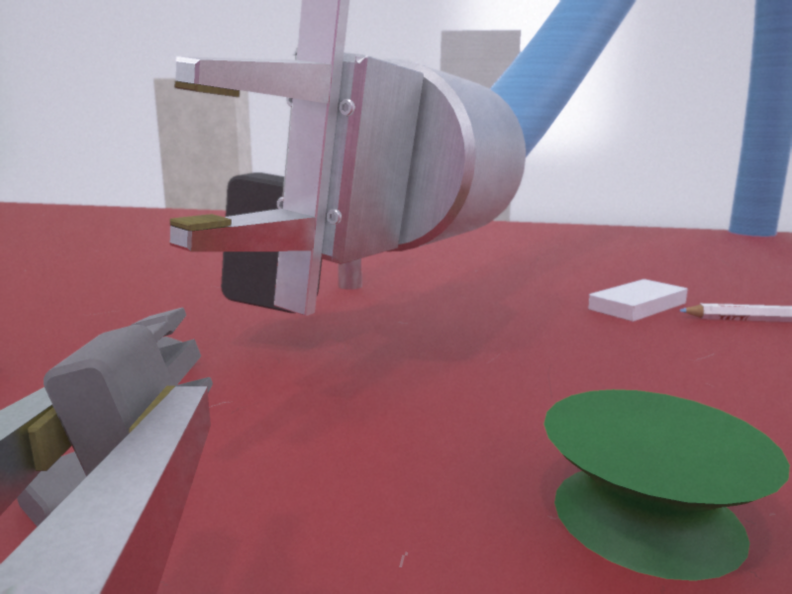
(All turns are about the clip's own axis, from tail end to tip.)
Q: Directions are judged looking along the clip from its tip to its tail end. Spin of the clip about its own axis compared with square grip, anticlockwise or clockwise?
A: clockwise
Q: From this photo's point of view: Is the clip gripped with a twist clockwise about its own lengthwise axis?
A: no
